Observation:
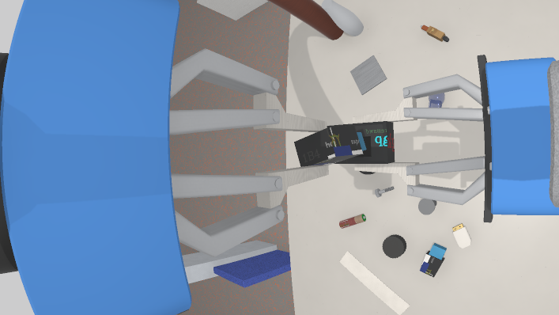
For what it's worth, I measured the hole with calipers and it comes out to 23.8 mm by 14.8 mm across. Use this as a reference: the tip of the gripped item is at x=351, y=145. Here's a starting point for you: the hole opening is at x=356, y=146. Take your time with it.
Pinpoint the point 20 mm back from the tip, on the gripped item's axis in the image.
x=338, y=146
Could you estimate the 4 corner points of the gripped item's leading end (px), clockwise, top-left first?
x=337, y=141, x=361, y=132, x=366, y=149, x=342, y=157
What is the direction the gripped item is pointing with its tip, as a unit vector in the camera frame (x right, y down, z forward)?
[0.47, -0.06, 0.88]
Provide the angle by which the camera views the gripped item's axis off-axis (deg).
28
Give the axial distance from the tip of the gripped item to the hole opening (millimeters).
5
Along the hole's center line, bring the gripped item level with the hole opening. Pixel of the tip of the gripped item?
x=354, y=145
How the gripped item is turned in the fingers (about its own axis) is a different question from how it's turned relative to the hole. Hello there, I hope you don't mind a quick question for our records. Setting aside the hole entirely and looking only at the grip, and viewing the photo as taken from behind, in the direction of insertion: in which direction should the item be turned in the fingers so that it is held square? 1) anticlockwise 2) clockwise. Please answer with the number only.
2
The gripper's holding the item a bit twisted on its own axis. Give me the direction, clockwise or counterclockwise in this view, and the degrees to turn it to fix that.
Clockwise, 15°
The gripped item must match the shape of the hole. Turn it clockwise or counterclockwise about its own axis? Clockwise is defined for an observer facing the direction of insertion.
clockwise
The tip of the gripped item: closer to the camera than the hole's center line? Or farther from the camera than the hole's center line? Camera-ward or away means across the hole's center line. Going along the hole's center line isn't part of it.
farther
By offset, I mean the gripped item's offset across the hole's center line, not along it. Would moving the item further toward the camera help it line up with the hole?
Yes
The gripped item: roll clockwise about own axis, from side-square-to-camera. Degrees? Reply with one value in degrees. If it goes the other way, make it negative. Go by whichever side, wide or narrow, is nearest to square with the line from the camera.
-13
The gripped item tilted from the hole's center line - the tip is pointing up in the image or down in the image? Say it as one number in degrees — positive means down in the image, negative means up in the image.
-1
